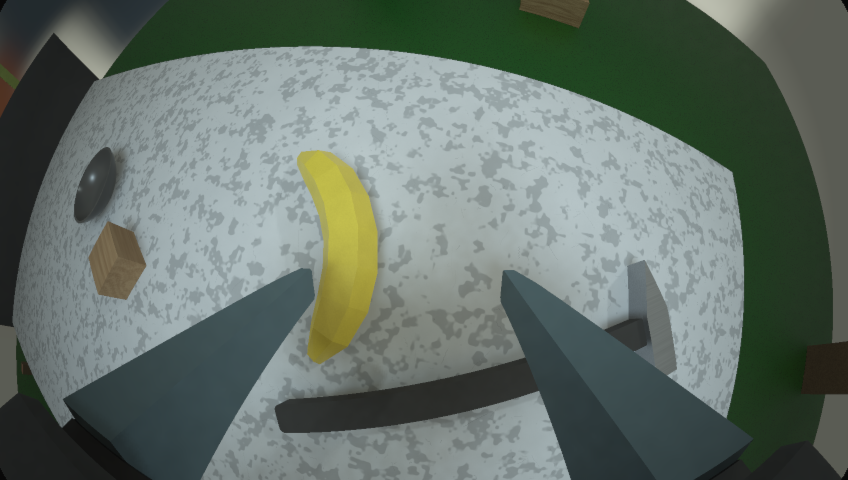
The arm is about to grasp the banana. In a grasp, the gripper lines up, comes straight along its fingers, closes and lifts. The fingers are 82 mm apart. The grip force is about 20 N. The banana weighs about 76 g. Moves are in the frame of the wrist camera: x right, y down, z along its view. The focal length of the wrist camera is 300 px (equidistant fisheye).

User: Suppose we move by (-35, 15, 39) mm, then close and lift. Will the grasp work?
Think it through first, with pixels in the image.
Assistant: Open fingertips: (285, 296) and (421, 301)
Their height above the table: 11 mm
Way in: clear.
The fingers overlap it by 20 mm from their tips.
Width at the pads: 34 mm
Once gripped, the pads press on it about 10° from head-on.
Weight: about 76 g
Center of mass: (337, 239)
The pads can hold that.
Answer: Yes
